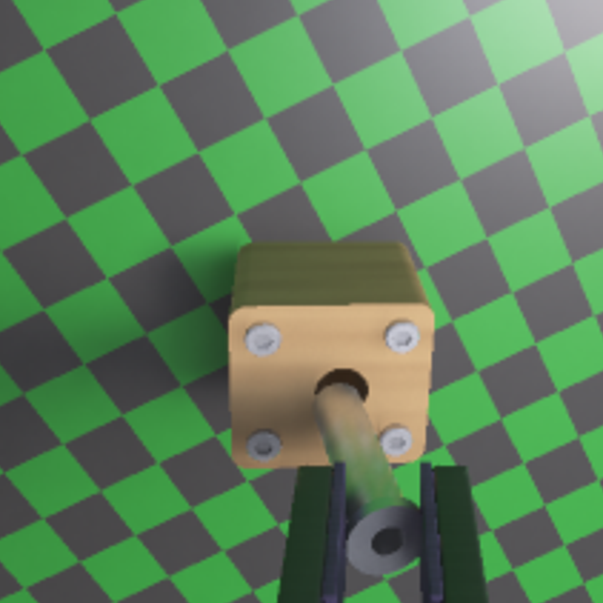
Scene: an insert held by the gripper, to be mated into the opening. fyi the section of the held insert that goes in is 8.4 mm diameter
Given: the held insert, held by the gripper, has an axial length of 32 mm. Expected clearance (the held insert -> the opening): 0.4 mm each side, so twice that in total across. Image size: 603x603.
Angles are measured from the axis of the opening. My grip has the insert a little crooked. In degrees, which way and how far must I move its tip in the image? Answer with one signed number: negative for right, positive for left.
-8°
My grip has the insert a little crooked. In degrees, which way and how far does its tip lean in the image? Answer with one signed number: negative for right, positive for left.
8°
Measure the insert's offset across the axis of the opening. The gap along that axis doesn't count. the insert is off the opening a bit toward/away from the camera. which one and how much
away, 2.0 mm
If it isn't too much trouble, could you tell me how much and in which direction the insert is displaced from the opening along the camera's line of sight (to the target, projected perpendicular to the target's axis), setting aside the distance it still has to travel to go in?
2.0 mm away from the camera
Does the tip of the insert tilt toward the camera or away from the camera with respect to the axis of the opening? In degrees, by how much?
Toward, 1°
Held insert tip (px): (336, 404)
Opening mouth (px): (341, 391)
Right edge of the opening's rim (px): (368, 387)
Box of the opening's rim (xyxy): [315, 368, 368, 414]
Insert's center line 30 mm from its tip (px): (383, 528)
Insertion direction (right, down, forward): [-0.12, -0.34, 0.93]
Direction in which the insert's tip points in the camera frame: [-0.27, -0.33, 0.91]
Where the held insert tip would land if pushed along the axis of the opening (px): (336, 402)
